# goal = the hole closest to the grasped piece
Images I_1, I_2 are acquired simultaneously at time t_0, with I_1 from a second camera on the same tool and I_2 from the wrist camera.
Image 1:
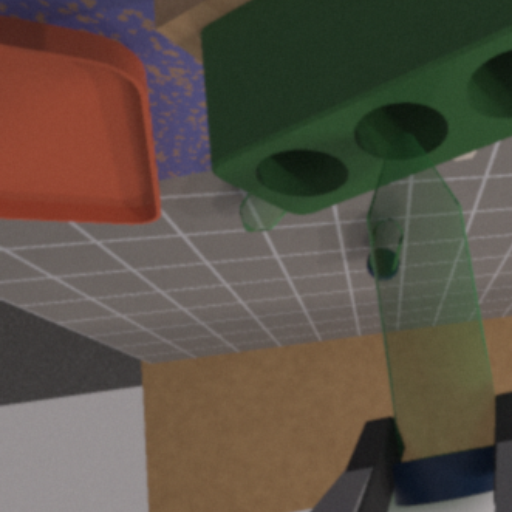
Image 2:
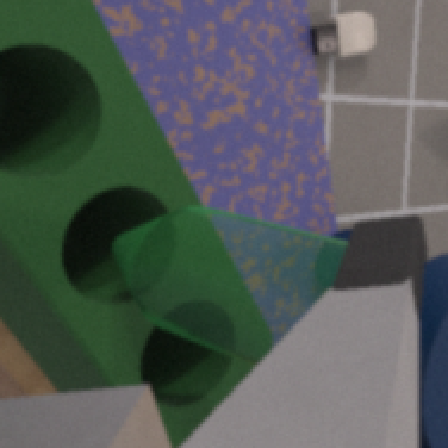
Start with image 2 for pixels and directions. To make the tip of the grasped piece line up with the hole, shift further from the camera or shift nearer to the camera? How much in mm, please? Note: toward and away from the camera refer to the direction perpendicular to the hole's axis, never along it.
0.0 mm

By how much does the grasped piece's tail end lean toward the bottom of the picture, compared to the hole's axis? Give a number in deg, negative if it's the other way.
0

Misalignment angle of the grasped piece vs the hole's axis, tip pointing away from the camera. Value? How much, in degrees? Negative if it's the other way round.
-1
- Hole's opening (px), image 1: [402, 133]
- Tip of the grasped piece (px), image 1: [402, 139]
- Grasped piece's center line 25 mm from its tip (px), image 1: [416, 223]
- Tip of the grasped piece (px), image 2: [126, 247]
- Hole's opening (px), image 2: [121, 245]
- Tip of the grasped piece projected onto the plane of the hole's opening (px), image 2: [121, 245]
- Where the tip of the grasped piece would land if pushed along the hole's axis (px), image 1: [401, 133]
